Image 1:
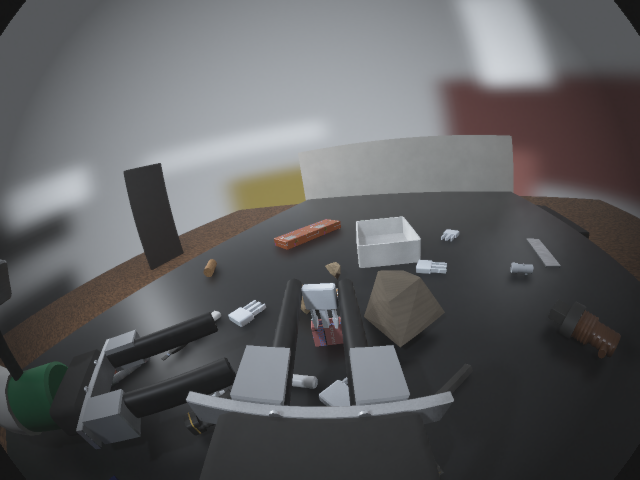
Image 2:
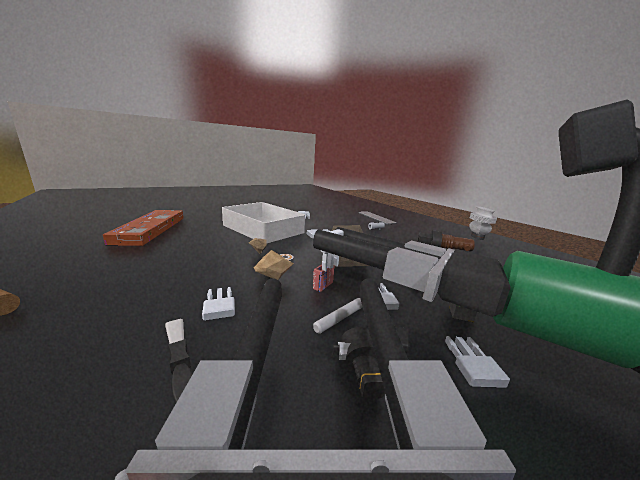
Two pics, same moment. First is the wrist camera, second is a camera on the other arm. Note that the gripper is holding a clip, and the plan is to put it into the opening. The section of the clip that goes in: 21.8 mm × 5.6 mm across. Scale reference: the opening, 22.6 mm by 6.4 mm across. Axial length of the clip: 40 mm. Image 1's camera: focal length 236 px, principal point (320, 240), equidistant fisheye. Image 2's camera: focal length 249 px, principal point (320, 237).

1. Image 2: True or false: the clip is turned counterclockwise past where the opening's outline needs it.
False
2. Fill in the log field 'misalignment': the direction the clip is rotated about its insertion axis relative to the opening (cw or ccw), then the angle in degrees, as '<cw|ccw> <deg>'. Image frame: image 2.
cw 13
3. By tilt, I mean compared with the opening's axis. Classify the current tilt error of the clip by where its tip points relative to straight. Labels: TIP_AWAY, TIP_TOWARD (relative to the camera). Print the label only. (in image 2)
TIP_AWAY
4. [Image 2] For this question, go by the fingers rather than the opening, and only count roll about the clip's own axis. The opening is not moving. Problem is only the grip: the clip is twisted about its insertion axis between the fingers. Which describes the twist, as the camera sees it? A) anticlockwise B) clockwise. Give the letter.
B
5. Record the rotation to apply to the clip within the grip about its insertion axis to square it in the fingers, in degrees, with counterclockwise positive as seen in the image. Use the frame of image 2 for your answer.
+13°
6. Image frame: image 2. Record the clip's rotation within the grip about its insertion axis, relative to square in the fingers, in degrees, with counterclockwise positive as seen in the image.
-13°
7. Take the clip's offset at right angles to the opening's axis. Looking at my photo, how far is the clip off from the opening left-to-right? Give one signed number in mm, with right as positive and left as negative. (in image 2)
+6 mm
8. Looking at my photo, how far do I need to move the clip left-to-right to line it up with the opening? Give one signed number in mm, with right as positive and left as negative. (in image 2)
-6 mm
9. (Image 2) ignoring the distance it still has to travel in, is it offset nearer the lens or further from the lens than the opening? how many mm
nearer the lens, 3 mm
